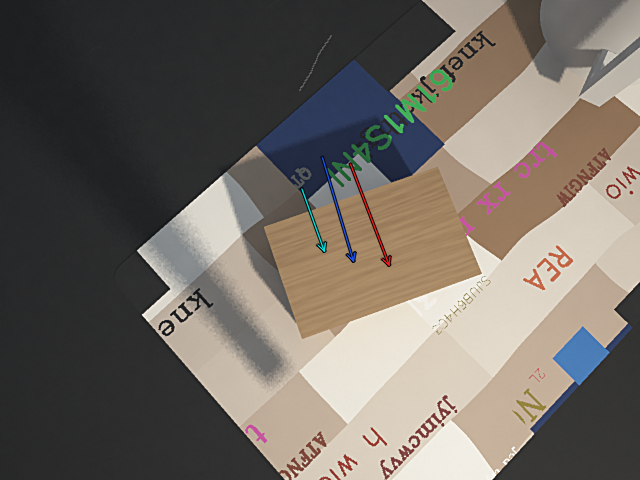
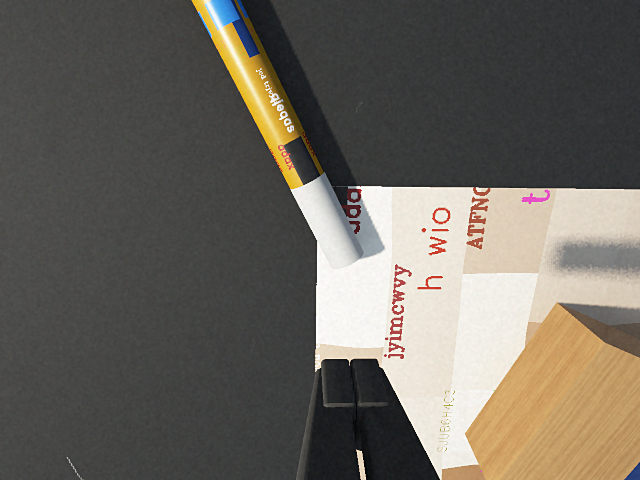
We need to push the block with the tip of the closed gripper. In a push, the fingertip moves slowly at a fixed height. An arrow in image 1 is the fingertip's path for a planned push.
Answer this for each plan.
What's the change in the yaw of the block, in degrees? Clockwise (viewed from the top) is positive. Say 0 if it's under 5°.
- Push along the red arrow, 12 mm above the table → 35
